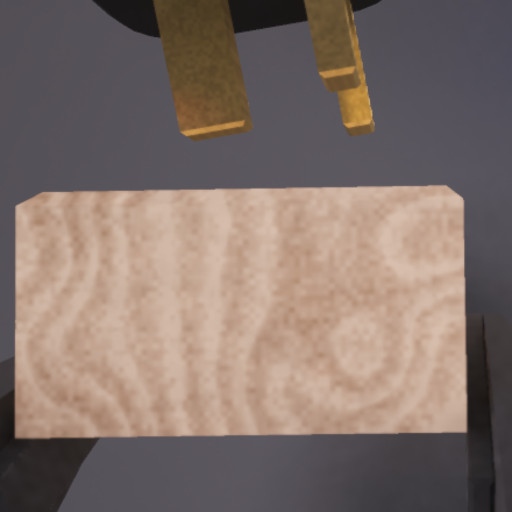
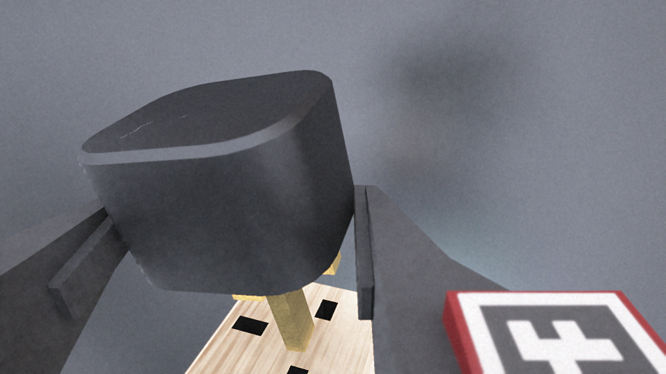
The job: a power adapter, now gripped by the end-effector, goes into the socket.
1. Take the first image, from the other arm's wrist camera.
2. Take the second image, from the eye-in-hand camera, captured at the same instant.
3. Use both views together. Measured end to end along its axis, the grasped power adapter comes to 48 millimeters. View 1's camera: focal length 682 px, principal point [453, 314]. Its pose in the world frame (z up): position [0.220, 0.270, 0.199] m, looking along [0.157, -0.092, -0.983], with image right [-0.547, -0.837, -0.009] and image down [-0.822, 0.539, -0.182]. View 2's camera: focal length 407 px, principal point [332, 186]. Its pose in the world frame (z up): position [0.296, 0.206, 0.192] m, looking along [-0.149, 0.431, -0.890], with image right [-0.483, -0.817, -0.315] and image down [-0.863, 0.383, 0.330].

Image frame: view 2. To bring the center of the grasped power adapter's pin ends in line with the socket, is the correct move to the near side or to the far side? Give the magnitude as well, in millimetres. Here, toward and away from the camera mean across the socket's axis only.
Far side, 1.2 mm
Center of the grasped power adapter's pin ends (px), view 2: [280, 297]
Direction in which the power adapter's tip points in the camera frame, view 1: [0.19, 0.98, 0.04]
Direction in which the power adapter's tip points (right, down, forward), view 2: [0.20, 0.85, 0.49]
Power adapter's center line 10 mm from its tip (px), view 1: [261, 43]
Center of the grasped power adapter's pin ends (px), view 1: [277, 123]
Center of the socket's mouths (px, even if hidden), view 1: [260, 224]
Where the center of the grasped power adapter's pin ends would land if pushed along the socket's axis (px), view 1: [278, 224]
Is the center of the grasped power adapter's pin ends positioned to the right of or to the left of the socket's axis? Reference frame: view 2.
Right
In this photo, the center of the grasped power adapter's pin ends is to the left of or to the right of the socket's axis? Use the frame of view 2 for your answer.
Right
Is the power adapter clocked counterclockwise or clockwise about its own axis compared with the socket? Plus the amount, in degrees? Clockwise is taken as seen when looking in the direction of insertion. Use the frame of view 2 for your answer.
Counterclockwise, 2.6°
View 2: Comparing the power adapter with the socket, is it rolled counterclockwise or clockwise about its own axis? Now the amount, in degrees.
Counterclockwise, 2.6°
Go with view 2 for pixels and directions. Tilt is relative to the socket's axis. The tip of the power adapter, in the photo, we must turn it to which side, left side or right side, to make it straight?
left
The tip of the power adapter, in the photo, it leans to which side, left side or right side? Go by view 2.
right
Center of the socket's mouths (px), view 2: [276, 332]
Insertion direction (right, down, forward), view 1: [0.01, 1.00, -0.02]
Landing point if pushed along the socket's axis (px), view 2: [284, 334]
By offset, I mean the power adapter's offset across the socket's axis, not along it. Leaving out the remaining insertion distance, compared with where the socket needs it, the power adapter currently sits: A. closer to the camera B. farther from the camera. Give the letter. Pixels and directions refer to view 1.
A
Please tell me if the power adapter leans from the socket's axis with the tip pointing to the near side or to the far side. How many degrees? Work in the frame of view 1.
Far side, 1.0°
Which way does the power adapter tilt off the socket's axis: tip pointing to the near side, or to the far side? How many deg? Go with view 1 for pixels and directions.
Far side, 1.0°
